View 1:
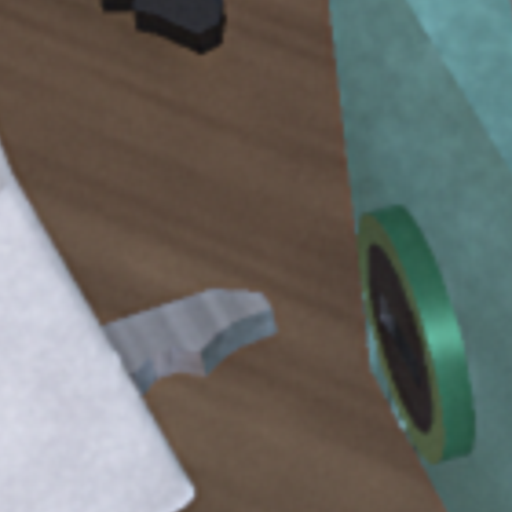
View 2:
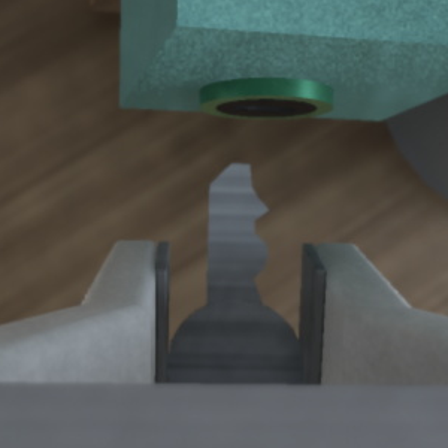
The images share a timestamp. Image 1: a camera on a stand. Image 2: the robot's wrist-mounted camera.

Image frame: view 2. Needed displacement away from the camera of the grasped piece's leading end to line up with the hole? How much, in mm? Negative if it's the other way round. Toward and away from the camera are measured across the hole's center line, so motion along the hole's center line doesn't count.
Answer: 3.2
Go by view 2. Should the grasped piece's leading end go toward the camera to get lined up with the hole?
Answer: no
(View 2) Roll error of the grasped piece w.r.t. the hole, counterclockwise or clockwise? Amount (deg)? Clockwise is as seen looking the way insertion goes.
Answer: 11° counterclockwise
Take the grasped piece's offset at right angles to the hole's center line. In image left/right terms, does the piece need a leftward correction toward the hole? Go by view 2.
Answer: No
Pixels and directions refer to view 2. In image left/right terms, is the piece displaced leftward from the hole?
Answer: Yes
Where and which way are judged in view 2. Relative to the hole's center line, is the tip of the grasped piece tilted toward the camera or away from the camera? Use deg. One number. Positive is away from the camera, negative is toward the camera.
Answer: -4
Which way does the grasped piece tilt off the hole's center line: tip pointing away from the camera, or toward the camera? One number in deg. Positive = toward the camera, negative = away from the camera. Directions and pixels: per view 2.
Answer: 4
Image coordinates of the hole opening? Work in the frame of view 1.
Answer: (399, 338)
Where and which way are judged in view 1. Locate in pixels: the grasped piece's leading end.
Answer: (269, 312)
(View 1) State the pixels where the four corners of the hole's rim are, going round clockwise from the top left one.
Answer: (378, 287), (418, 361), (421, 390), (381, 317)
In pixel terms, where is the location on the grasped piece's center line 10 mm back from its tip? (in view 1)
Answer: (139, 356)
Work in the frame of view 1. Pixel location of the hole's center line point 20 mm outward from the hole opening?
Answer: (136, 413)
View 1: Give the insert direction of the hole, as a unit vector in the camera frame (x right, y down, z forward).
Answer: [0.93, -0.26, 0.26]
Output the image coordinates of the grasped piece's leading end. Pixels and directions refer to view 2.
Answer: (240, 164)
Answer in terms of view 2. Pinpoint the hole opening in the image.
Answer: (266, 108)
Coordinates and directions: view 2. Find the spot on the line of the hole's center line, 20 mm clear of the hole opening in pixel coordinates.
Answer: (264, 249)
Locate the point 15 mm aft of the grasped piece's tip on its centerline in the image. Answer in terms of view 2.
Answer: (237, 272)
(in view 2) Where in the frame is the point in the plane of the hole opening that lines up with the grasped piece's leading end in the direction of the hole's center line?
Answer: (240, 104)
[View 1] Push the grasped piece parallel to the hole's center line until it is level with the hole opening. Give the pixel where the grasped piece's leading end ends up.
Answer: (378, 281)
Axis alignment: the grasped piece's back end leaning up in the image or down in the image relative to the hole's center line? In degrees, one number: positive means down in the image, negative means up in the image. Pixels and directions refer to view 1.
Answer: 3
